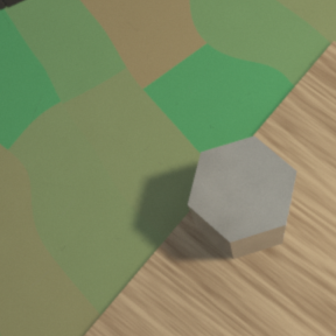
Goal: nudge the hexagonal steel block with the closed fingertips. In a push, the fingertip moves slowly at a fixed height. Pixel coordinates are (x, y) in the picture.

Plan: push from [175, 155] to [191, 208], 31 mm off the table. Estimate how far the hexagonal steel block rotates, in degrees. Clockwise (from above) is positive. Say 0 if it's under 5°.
-21
